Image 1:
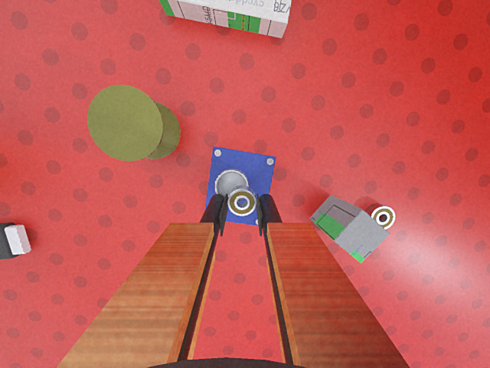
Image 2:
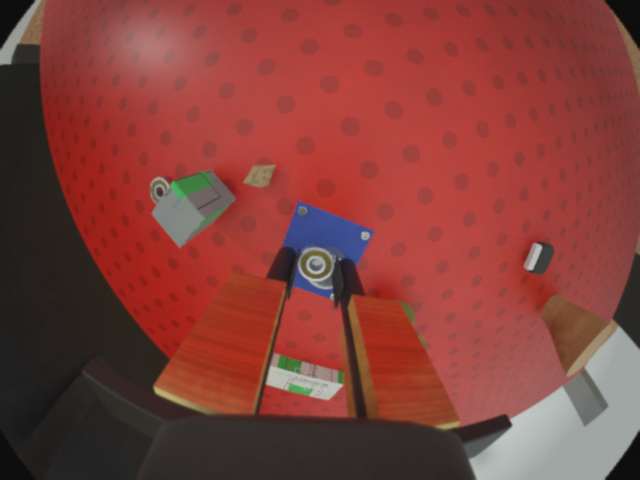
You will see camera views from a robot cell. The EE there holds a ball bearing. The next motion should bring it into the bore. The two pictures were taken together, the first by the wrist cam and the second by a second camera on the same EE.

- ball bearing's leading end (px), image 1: (241, 198)
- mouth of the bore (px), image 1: (231, 186)
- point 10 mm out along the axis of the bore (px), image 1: (231, 189)
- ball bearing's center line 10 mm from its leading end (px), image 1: (242, 202)
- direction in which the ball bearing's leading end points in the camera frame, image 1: [-0.04, -0.29, 0.96]
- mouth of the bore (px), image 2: (325, 272)
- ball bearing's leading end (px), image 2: (316, 259)
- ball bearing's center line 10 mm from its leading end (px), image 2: (315, 264)
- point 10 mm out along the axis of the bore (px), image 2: (325, 279)
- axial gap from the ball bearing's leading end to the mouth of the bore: 2 mm
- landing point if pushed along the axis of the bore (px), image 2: (316, 258)
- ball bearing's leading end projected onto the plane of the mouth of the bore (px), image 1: (241, 197)

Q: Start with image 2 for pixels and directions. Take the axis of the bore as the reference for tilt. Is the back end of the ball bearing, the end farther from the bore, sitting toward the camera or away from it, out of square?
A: Toward the camera

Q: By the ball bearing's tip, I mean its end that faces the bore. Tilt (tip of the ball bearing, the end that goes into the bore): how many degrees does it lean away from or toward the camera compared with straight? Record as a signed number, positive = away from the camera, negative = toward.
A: 7°

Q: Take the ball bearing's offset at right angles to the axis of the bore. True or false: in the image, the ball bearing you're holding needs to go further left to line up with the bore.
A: False

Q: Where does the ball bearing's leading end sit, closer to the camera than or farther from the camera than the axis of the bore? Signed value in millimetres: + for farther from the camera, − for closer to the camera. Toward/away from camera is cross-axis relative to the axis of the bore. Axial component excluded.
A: -11

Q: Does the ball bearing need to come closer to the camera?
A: No.

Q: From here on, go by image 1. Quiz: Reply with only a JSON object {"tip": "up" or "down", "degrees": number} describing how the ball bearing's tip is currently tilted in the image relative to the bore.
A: {"tip": "up", "degrees": 7}

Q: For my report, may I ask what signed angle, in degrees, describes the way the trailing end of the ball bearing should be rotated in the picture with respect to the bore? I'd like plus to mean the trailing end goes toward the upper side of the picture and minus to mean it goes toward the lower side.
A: +7°
